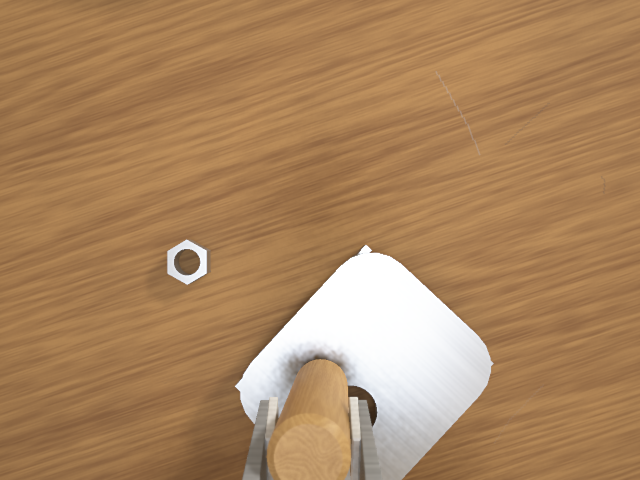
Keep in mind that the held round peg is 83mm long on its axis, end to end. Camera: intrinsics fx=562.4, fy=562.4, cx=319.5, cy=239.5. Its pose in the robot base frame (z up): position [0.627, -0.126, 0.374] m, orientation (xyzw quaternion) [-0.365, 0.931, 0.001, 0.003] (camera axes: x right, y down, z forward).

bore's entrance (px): [350, 411]
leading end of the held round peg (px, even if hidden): [321, 384]
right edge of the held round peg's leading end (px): [342, 383]
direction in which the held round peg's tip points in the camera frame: [0.04, 0.05, 1.00]
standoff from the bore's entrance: 3.4 mm
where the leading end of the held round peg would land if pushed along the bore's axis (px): [321, 382]
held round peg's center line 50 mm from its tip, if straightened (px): [320, 428]
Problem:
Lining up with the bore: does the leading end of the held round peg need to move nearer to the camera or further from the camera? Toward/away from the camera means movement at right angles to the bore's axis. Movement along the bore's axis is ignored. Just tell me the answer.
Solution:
further
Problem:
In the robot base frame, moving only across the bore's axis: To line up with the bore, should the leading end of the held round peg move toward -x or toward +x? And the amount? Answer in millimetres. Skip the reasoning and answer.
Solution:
-x, 16.2 mm
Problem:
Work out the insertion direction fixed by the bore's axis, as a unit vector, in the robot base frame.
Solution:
[0.00, 0.00, -1.00]
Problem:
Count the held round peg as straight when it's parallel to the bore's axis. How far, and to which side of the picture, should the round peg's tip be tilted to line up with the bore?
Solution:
2° to the left
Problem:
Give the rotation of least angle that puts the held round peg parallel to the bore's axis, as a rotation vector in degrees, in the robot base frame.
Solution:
[-1, -3, 0]
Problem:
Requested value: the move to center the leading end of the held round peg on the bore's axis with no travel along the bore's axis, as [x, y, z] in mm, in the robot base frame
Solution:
[-16.2, 0.4, 0.0]
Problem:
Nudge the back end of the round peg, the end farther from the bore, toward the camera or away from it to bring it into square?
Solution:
Away from it
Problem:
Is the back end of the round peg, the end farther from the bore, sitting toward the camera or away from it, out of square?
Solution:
Toward the camera
